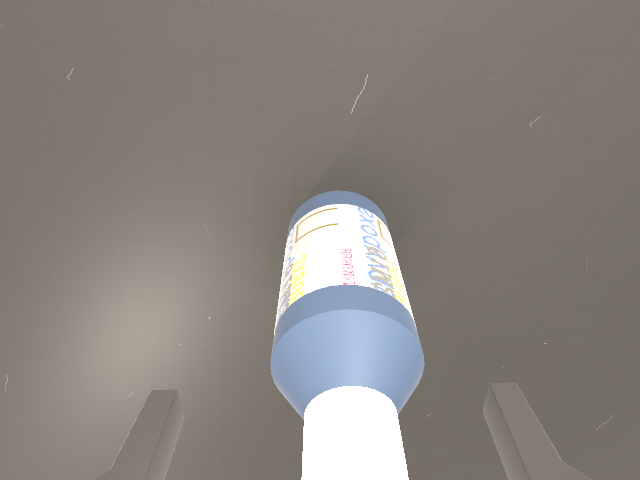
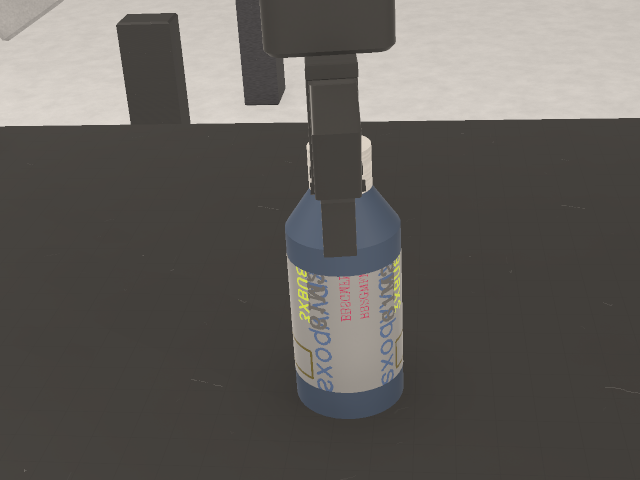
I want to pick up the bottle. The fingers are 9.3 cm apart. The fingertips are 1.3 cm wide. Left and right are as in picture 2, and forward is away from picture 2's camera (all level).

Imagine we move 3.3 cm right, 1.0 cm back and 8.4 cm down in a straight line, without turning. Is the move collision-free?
No.
